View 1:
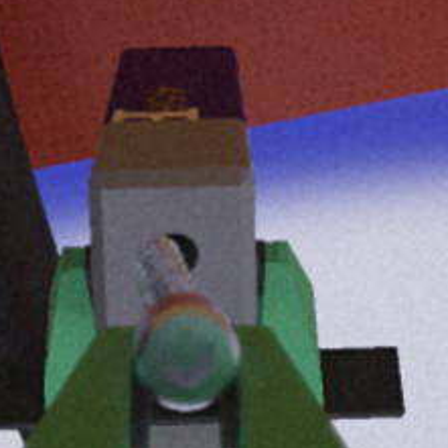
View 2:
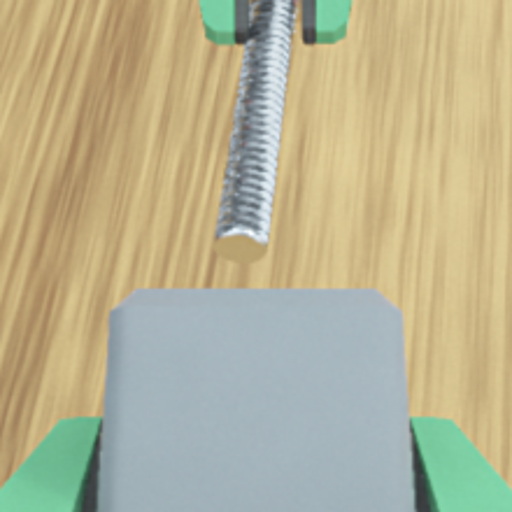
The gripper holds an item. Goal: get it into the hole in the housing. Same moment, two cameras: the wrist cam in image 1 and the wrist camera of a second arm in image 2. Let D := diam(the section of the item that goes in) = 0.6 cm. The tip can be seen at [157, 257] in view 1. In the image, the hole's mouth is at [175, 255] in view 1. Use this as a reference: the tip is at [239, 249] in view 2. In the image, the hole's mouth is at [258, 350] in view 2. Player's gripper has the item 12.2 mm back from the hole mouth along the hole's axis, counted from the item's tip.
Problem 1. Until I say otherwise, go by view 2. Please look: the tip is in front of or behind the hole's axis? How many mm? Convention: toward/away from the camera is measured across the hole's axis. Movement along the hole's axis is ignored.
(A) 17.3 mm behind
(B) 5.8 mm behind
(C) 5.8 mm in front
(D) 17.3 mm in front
B
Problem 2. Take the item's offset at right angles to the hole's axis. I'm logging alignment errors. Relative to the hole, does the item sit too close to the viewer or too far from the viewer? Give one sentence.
It sits too far from the viewer.
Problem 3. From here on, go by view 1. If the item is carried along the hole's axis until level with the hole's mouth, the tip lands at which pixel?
[160, 217]
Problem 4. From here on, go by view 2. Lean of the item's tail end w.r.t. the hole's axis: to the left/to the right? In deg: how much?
6° right
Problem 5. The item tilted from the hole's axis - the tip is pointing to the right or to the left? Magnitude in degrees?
6° left
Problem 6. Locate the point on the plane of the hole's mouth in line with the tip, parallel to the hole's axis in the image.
[239, 365]
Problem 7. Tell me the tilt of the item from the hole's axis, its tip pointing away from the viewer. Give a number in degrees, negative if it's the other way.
-15
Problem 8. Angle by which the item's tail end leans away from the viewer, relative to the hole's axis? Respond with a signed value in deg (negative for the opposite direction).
15
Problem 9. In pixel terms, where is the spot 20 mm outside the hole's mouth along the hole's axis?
[258, 158]
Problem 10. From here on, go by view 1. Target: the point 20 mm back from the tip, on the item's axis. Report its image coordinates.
[168, 296]
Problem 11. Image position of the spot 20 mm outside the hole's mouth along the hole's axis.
[172, 330]
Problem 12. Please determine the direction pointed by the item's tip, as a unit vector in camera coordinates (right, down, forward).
[-0.13, 0.04, 0.99]
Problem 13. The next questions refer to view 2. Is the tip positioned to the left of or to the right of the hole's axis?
left
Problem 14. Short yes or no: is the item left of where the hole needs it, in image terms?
Yes
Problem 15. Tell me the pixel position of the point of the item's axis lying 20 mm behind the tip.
[260, 105]
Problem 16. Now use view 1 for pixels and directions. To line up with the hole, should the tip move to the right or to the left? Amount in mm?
2.4 mm right
